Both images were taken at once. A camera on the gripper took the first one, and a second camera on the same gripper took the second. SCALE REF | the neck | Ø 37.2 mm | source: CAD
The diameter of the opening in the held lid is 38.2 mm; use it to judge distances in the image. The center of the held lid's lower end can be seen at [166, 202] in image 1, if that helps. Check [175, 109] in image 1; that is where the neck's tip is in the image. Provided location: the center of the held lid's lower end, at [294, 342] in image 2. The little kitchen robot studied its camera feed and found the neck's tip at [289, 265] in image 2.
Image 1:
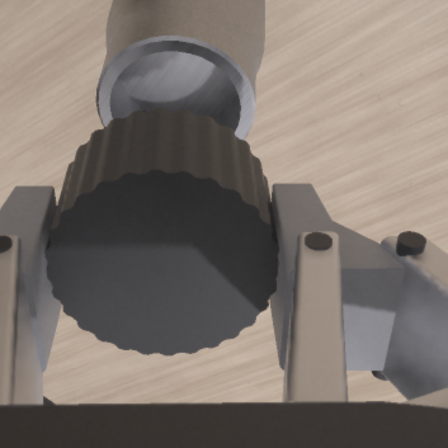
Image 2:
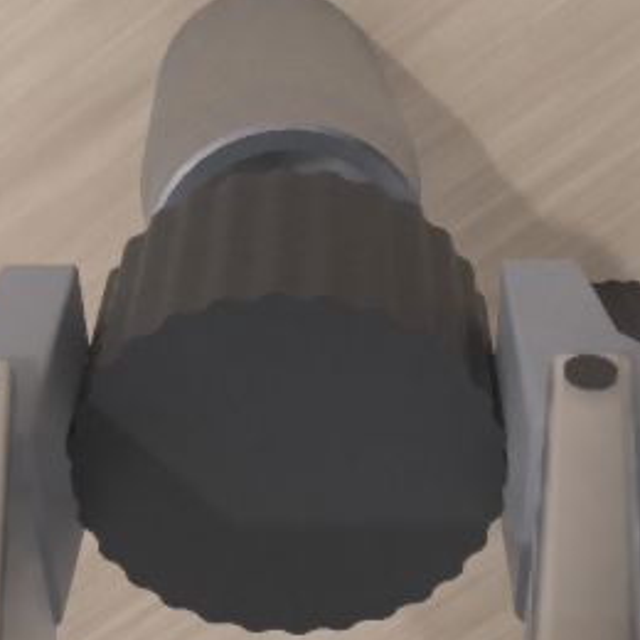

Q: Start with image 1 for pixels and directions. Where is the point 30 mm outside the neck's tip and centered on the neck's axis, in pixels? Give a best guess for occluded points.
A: [162, 197]
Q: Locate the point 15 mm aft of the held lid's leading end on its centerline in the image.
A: [164, 245]
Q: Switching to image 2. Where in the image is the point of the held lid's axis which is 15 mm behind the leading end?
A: [290, 427]
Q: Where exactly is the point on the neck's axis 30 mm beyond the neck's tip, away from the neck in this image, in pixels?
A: [301, 364]
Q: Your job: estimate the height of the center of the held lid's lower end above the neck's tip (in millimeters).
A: 29.0
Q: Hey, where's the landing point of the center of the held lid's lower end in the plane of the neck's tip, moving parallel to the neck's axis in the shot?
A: [284, 249]
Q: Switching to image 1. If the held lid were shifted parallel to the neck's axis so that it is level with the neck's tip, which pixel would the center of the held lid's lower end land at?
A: [178, 118]
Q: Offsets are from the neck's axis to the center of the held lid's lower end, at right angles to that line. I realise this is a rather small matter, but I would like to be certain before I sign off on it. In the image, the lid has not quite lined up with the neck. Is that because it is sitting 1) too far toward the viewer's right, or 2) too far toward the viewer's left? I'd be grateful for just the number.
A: 1
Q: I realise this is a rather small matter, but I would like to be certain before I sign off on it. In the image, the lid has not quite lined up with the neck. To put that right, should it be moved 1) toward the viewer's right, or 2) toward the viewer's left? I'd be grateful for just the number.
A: 2
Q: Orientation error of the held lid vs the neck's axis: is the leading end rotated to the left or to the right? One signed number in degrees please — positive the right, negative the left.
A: -3
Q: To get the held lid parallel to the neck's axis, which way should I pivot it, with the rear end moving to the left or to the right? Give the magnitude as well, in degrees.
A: 3 degrees left
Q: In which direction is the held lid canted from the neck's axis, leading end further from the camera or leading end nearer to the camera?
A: further
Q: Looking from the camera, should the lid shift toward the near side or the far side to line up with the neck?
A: Near side
